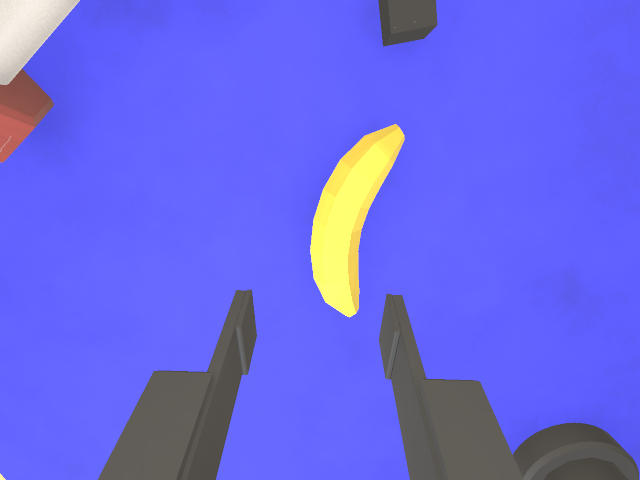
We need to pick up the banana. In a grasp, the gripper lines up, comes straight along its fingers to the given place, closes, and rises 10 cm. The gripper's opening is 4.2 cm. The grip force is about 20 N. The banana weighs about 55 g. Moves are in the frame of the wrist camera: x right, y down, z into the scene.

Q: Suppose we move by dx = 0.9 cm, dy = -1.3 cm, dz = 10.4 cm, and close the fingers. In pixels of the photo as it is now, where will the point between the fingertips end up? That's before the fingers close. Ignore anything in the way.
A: (333, 257)

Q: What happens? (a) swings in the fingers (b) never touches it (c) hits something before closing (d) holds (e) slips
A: d

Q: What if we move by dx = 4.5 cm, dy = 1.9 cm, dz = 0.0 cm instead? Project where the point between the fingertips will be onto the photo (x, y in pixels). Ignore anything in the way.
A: (456, 372)

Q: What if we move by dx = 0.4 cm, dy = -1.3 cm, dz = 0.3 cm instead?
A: (330, 274)
